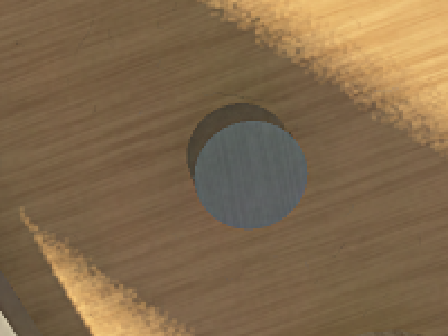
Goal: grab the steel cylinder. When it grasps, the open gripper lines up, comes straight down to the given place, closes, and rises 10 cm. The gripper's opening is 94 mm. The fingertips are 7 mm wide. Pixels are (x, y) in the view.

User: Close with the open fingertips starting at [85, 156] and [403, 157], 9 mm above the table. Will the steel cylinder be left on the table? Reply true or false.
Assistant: false
